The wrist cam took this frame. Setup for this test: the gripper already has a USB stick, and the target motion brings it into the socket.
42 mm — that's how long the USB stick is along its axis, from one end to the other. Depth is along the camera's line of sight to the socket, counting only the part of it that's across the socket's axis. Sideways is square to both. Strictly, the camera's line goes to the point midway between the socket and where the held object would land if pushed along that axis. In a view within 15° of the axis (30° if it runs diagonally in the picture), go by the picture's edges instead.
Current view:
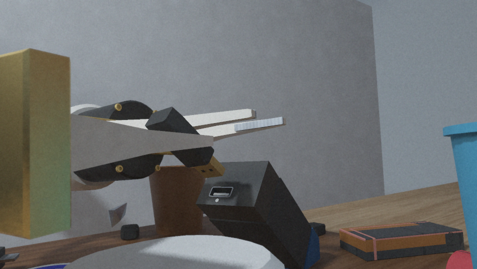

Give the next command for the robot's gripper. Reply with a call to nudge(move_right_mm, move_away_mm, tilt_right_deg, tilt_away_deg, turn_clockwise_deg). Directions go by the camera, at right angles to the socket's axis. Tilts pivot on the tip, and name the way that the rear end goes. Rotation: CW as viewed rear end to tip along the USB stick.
nudge(-3.7, -0.2, 5, -6, 0)

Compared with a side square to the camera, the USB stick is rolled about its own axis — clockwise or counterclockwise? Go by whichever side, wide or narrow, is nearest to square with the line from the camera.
counterclockwise

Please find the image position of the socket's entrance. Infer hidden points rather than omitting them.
[220, 191]

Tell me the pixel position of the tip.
[215, 173]

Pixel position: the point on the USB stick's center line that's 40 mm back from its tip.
[162, 120]

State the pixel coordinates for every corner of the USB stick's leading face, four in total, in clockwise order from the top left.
[208, 171], [226, 168], [223, 176], [205, 178]

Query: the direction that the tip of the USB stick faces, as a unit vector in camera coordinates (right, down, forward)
[0.55, 0.65, 0.53]

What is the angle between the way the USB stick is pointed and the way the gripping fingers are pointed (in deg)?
43°

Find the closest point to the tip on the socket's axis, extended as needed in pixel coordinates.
[209, 178]

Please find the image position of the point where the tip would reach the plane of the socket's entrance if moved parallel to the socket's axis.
[226, 186]
